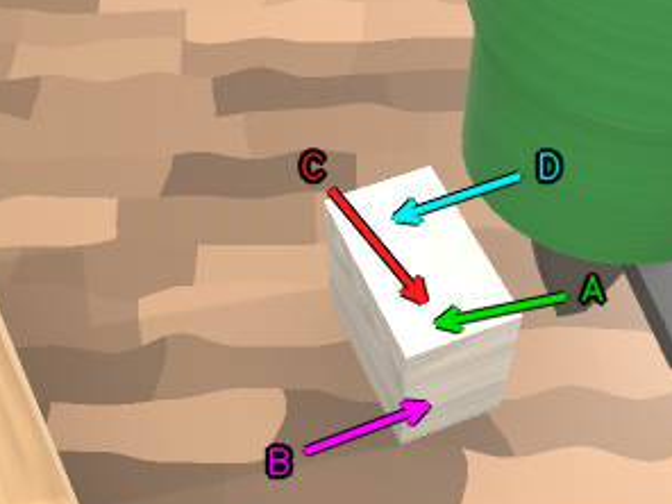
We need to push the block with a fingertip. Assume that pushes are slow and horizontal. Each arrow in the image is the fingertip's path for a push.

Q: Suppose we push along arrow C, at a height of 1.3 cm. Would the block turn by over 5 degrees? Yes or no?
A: Yes
